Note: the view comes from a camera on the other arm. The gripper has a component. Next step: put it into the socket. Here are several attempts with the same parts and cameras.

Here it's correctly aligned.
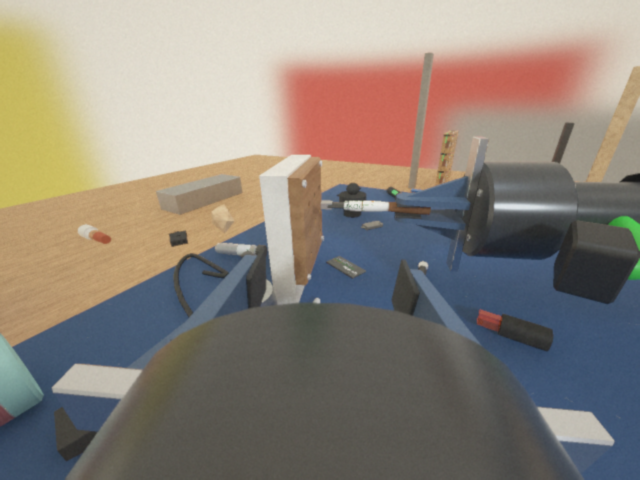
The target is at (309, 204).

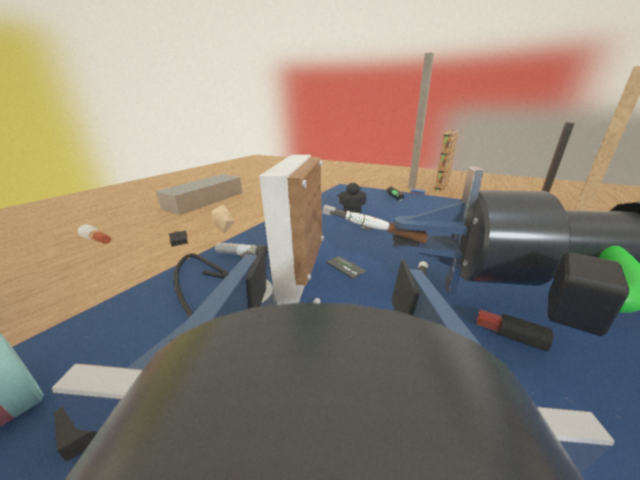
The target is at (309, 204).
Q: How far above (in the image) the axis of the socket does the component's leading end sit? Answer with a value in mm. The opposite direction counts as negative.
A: -3.3

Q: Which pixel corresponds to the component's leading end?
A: (323, 208)

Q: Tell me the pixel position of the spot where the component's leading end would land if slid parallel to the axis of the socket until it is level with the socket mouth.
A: (308, 208)

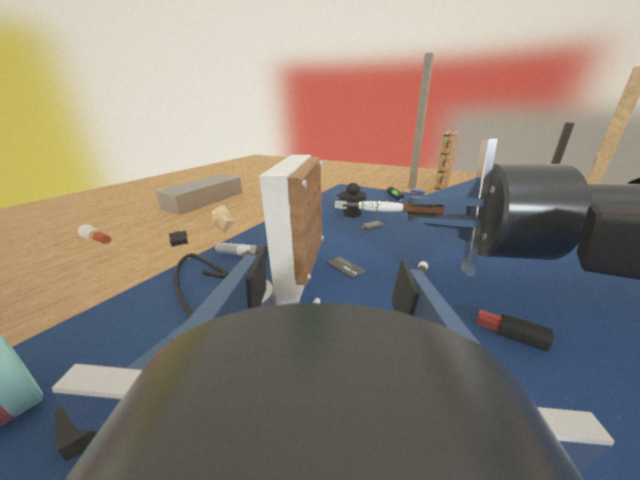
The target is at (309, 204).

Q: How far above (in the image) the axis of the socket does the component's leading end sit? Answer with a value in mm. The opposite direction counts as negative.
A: 0.6

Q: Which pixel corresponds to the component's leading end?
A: (335, 204)

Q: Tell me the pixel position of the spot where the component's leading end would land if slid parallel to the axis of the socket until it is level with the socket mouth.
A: (309, 203)

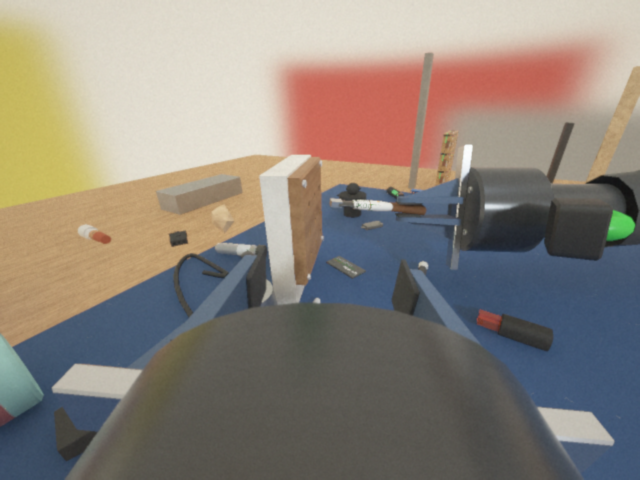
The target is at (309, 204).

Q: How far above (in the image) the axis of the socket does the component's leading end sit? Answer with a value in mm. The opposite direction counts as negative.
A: 1.9

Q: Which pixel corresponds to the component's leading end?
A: (330, 202)

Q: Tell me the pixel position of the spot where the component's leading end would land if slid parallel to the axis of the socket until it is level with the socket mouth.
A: (309, 202)

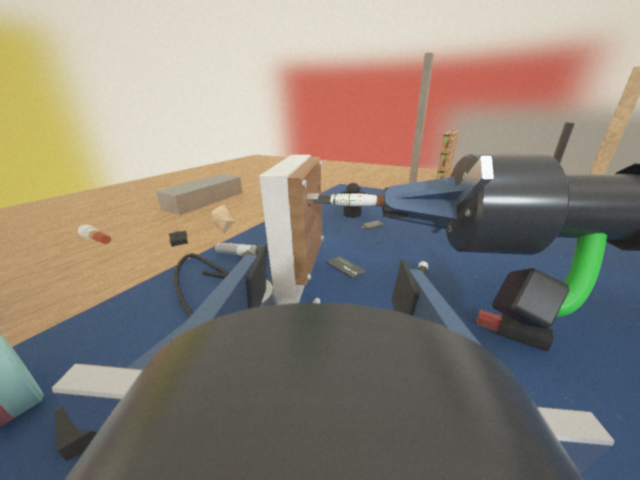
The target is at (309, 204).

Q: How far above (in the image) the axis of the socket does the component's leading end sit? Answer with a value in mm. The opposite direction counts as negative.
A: 4.6

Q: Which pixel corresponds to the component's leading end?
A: (307, 198)

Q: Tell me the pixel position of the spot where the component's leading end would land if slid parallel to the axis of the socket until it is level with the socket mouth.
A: (307, 198)

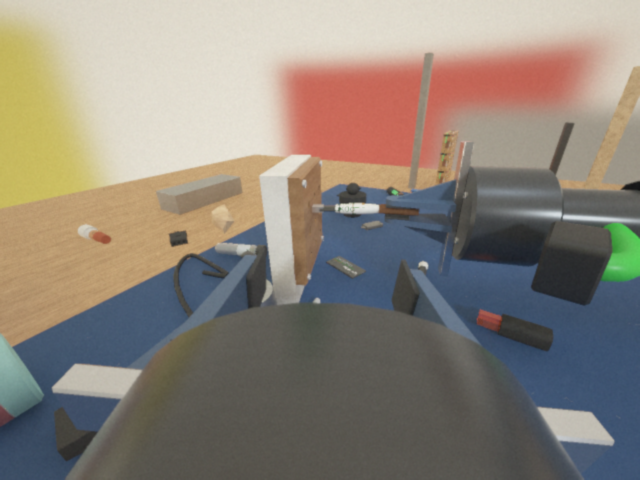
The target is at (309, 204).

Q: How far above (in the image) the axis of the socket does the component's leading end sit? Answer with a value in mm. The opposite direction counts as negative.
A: -3.3

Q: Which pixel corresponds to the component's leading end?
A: (312, 208)

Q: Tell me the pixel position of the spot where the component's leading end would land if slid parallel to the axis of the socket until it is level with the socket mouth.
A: (309, 208)

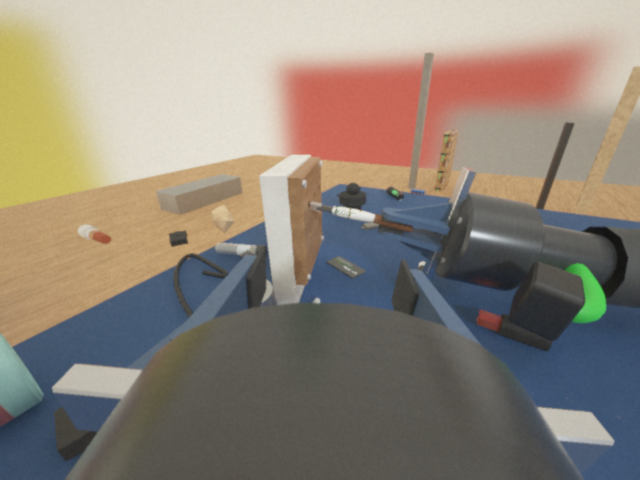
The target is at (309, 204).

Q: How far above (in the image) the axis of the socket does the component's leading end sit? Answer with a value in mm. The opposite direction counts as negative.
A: -0.8

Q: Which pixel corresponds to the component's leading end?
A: (310, 205)

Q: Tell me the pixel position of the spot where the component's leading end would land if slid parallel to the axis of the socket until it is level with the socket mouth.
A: (309, 205)

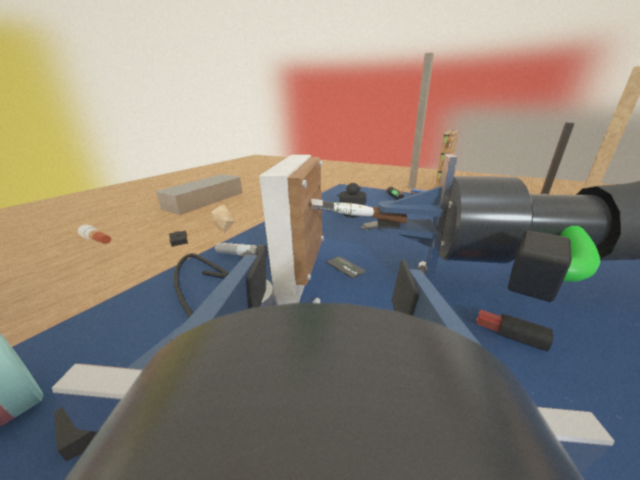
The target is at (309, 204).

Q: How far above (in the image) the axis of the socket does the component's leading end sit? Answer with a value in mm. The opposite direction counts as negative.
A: 0.6

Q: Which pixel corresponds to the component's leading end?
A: (311, 203)

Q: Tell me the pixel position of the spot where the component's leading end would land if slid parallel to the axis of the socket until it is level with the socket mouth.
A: (309, 203)
